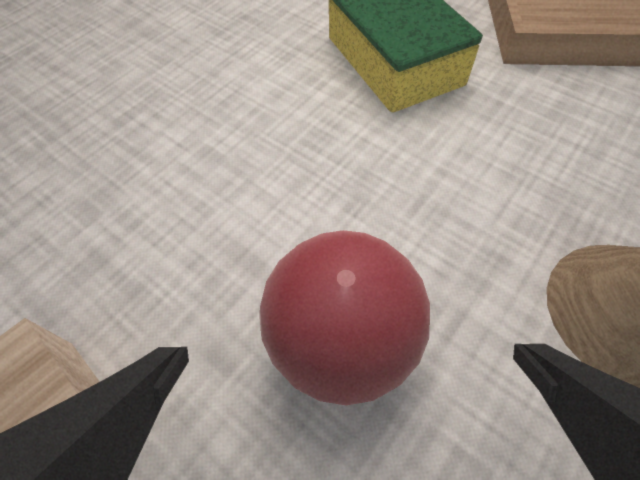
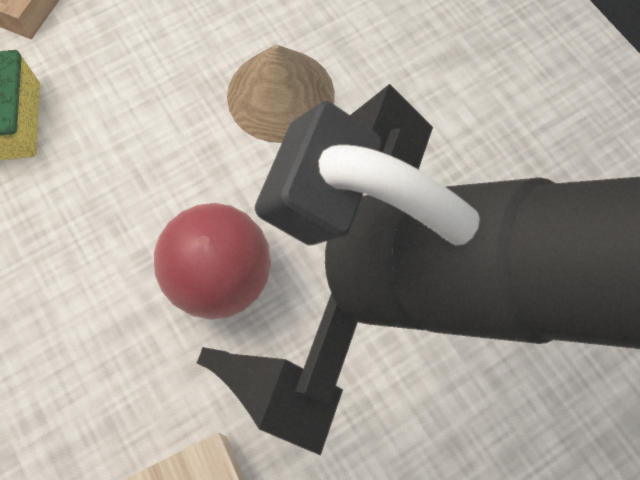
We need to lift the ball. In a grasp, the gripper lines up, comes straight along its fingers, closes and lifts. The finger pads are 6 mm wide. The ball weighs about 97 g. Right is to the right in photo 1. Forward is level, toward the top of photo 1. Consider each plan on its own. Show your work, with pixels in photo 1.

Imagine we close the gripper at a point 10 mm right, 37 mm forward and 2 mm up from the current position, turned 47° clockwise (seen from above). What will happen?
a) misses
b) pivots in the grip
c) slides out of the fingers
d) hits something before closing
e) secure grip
Open fingertips: (280, 171) and (494, 355)
Their height above the table: 60 mm
Way in: clear.
The fingers overlap it by 12 mm from their tips.
They meet a corner or a slope.
That's too steep for friction to hold.
Answer: c

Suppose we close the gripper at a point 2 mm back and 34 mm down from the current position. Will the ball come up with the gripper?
Open fingertips: (214, 383) and (483, 381)
Their height above the table: 24 mm
Way in: clear.
The fingers overlap it by 15 mm from their tips.
They only catch its edge, so the first finger pushes it aside.
Answer: No.

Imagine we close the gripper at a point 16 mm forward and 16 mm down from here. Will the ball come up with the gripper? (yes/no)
Open fingertips: (208, 322) and (486, 319)
Their height above the table: 42 mm
Way in: clear.
The fingers overlap it by 23 mm from their tips.
Width at the pads: 62 mm
Once gripped, the pads press on it about 15° from head-on.
Weight: about 97 g
Center of mass: (344, 314)
The pads can hold that.
Answer: yes
